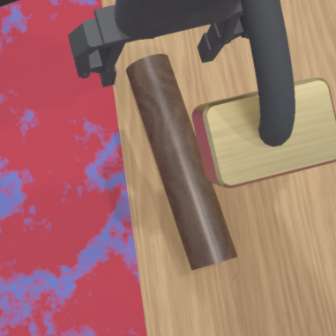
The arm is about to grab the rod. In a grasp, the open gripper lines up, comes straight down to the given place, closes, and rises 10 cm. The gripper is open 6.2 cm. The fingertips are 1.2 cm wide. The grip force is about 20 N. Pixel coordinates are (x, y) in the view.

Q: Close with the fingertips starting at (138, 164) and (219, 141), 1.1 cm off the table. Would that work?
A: Yes.
